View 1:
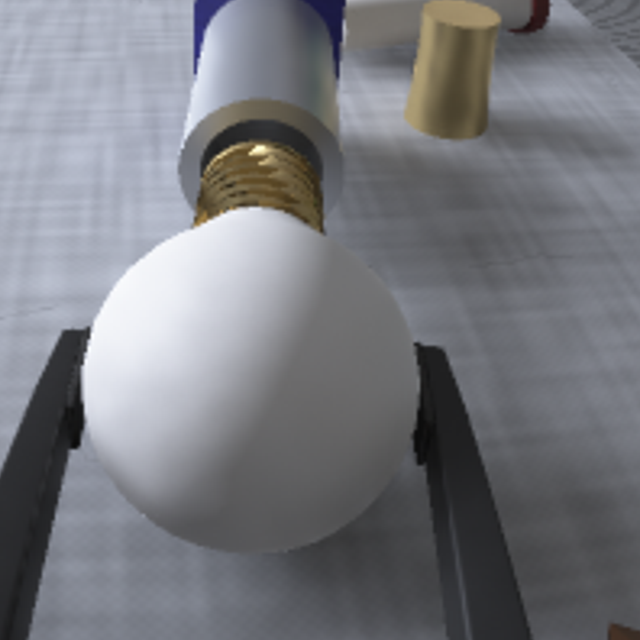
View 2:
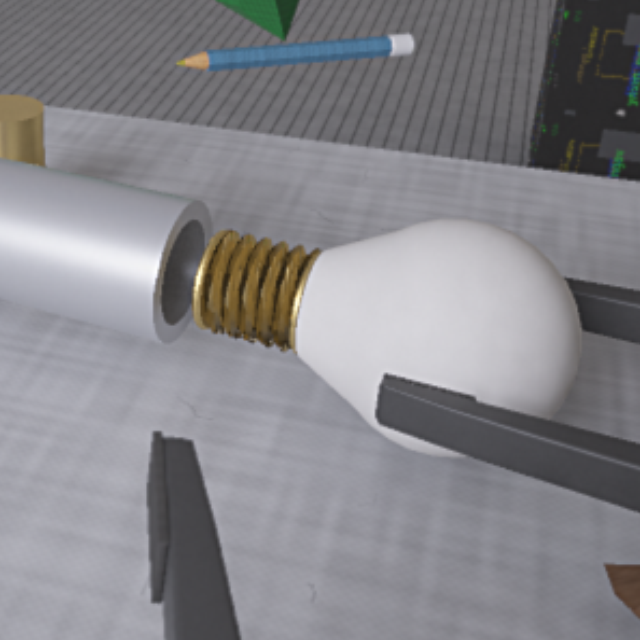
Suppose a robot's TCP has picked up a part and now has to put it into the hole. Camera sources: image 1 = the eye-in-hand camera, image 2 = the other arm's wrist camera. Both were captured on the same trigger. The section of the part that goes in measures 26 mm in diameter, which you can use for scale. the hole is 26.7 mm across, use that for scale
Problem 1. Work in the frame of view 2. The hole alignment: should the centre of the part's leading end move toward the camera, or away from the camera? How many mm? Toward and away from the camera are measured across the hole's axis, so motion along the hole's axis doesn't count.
0.1 mm away
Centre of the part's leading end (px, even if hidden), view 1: (260, 191)
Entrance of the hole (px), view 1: (261, 173)
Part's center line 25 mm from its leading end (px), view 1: (257, 262)
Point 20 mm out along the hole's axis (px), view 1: (258, 226)
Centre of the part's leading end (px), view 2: (211, 278)
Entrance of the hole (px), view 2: (183, 272)
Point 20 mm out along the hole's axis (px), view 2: (261, 291)
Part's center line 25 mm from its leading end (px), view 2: (310, 303)
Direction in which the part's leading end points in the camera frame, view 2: [-0.88, -0.22, 0.42]
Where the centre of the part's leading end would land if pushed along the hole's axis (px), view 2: (183, 271)
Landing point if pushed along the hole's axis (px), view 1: (261, 173)
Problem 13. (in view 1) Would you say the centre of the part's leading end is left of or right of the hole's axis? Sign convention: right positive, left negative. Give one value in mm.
0.0
